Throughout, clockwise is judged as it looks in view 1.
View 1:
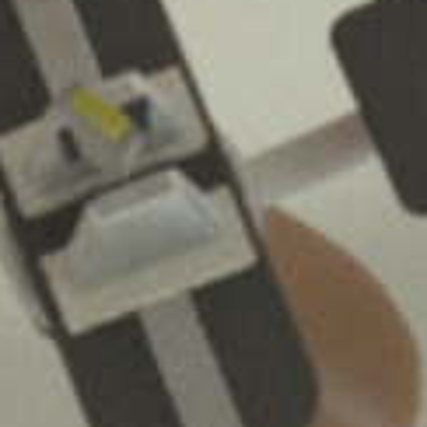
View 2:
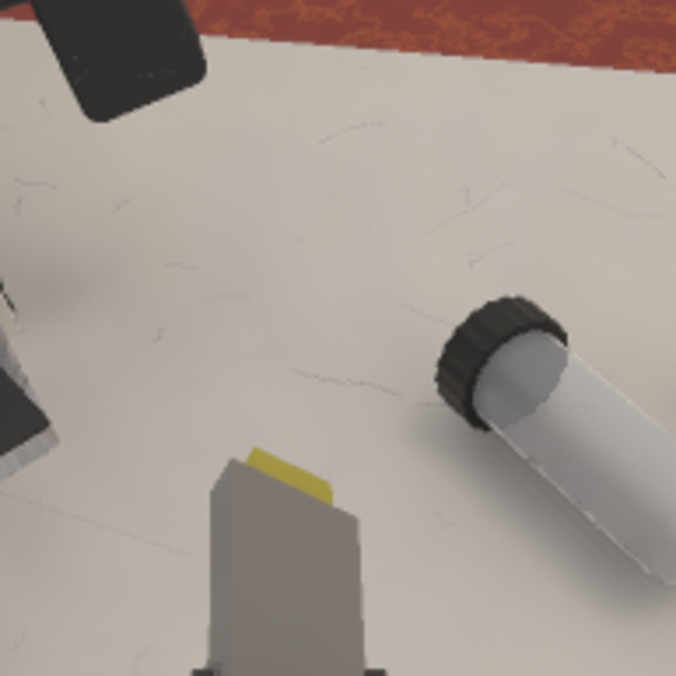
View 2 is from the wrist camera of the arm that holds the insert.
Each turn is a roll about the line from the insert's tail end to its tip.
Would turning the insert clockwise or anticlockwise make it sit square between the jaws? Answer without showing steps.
clockwise
